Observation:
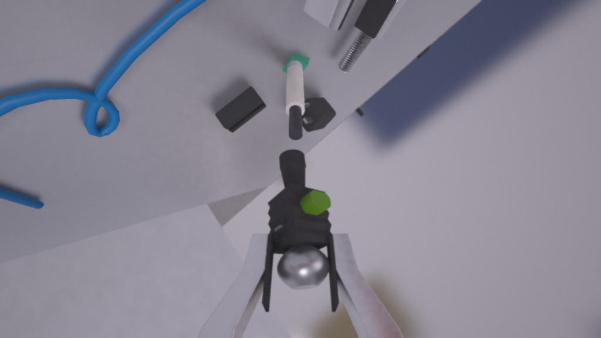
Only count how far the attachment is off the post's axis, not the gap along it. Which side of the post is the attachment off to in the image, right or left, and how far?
Left, 3 mm
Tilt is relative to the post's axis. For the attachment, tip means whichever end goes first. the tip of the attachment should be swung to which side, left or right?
right
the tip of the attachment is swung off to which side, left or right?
left
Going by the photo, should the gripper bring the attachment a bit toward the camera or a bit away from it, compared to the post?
A bit away from the camera, 5 mm.
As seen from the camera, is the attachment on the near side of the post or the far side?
near
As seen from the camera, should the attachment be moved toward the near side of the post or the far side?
far
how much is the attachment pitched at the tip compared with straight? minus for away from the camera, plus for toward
+7°
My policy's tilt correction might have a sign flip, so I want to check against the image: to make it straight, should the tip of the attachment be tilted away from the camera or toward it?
The tip should be tilted away from the camera.
